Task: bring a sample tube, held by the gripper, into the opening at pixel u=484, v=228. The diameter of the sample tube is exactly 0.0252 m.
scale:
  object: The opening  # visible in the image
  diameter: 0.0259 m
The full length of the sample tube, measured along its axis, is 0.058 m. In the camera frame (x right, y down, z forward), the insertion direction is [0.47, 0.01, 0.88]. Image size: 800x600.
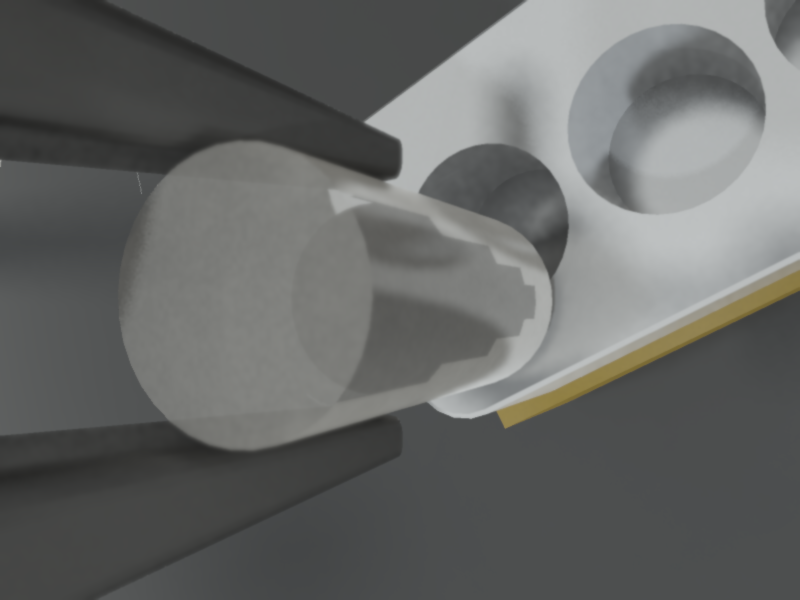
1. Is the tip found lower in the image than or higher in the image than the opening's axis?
lower
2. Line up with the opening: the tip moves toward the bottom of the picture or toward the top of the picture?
up
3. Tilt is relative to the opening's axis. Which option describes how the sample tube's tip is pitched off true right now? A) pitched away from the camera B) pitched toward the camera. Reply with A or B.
A
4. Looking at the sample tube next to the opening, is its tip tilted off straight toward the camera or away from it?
Its tip is tilted off away from the camera.
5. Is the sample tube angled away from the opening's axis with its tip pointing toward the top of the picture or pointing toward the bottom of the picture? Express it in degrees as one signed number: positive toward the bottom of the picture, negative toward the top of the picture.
1
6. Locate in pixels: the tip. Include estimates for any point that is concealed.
(470,300)
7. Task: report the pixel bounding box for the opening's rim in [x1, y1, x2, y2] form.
[409, 143, 568, 313]
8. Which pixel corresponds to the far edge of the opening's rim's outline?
(409,221)
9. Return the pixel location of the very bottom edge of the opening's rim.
(474,312)
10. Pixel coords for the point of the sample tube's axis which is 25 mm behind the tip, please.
(401,299)
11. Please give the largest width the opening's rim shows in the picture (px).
171
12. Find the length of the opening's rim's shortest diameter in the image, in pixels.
157
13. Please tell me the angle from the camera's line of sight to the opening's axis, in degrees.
22
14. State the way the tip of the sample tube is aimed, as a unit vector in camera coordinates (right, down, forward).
[0.42, 0.01, 0.91]
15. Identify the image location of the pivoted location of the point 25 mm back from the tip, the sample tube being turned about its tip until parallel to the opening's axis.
(390,300)
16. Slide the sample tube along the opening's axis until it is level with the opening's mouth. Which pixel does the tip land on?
(476,300)
